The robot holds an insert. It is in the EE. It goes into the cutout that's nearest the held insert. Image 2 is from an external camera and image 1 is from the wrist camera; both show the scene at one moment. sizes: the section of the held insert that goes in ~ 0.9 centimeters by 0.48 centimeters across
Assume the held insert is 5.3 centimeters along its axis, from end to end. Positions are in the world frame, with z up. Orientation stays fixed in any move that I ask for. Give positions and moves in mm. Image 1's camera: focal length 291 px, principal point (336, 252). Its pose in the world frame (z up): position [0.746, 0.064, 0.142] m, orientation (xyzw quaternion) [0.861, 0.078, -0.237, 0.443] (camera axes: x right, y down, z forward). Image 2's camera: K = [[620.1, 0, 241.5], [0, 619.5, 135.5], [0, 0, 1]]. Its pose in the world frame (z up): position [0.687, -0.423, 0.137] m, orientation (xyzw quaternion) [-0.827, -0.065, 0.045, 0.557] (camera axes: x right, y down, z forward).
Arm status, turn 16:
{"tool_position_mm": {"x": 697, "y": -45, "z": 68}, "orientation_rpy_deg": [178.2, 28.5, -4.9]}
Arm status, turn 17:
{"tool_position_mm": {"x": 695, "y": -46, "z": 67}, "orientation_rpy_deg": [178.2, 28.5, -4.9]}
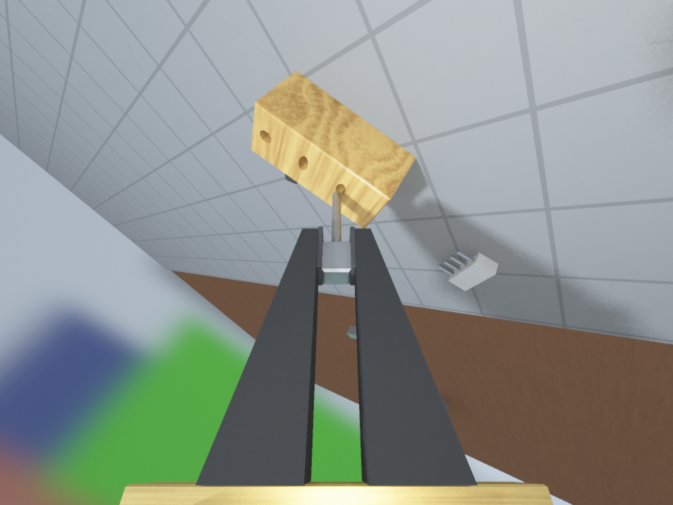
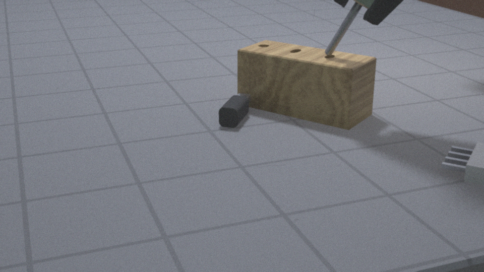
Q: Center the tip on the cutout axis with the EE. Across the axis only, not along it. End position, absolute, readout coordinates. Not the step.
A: {"x": 696, "y": -43, "z": 67}
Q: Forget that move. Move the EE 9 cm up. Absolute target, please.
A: {"x": 695, "y": -46, "z": 157}
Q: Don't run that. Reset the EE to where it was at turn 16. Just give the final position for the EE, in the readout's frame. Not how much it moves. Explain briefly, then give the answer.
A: Now at {"x": 695, "y": -46, "z": 67}
Move by {"x": 2, "y": 1, "z": 1}
x: 695 + 2 = 697
y: -46 + 1 = -45
z: 67 + 1 = 68
Answer: {"x": 697, "y": -45, "z": 68}
